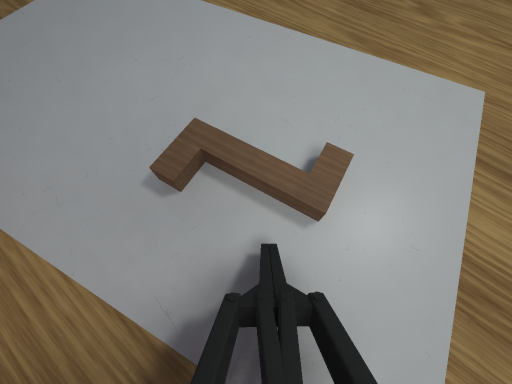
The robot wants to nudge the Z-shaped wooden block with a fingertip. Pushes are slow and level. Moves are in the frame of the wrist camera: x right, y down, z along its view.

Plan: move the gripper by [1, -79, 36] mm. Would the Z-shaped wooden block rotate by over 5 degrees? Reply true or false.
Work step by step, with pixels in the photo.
The push goes from [268, 252] to [267, 145].
In the photo, it goes mostly up.
The center of mass is at [253, 167].
The push's line passes right of the center of mass.
Pushing up, right of the center of mass, turns it counterclockwise.
Answer: true

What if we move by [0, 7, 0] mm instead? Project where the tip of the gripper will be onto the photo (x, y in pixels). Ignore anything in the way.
[268, 263]

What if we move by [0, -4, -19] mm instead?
[270, 254]

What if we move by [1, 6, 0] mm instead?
[269, 261]

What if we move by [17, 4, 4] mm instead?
[293, 257]
